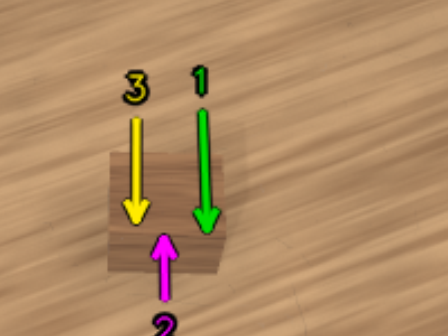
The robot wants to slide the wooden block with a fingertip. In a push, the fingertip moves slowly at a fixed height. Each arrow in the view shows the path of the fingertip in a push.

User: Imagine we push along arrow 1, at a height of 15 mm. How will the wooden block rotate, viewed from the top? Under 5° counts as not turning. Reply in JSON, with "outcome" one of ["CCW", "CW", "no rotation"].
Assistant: {"outcome": "CW"}
